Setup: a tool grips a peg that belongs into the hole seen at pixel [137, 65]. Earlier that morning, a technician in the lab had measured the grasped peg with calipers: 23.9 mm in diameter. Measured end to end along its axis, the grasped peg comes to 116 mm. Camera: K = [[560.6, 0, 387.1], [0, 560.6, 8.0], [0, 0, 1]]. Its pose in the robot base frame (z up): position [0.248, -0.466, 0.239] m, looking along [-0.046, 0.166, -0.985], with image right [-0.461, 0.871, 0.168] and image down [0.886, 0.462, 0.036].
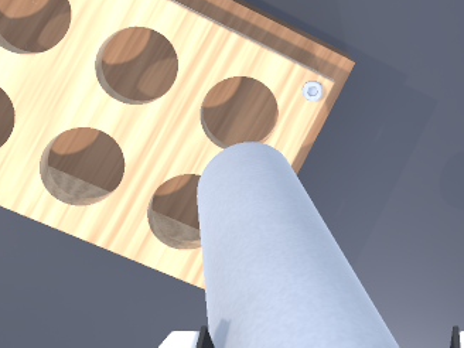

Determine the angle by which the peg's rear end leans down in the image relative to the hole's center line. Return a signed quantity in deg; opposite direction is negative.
+1
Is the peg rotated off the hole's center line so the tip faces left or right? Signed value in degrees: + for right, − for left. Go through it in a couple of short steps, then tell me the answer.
Tip at x=246, y=188
50 mm back along its center line: x=281, y=293
If it were straight, that would be at x=222, y=296
The difference has a component of 58.2 px right
At about 6.2 px/mm, that's 58.2 / 6.2 = 9.4 mm
Its rear end leans asin(9.4 / 50) = 11° that way, so its tip points left
So: -11
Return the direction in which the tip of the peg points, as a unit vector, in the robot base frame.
[0.07, -0.17, -0.98]
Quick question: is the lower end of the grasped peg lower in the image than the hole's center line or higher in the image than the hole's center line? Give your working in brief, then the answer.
Tip at x=246, y=188, hole at x=137, y=65
Gap along the axis ≈ 39.2 mm
Pushed straight in, it lands at x=256, y=145
Its miss has a component of 83.8 px down in the image
Scale that way ≈ 3.16 px/mm
Offset = 83.8 / 3.16 = 26.5 mm
So: lower
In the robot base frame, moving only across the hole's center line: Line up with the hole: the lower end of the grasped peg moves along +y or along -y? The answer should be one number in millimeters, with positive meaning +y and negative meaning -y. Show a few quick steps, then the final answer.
Move right ≈ -35.7 mm, along [-0.47, 0.88, 0.00]
Move down in the image ≈ -26.5 mm, along [0.88, 0.47, 0.00]
y: -35.7 × 0.88 + -26.5 × 0.47 = -43.9 mm
So: -43.9
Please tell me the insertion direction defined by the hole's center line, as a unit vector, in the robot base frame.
[0.00, 0.00, -1.00]
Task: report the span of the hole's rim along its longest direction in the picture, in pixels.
83 px
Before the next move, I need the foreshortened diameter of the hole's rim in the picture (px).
78 px
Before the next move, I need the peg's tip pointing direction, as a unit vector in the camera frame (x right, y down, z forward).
[-0.35, -0.05, 0.94]
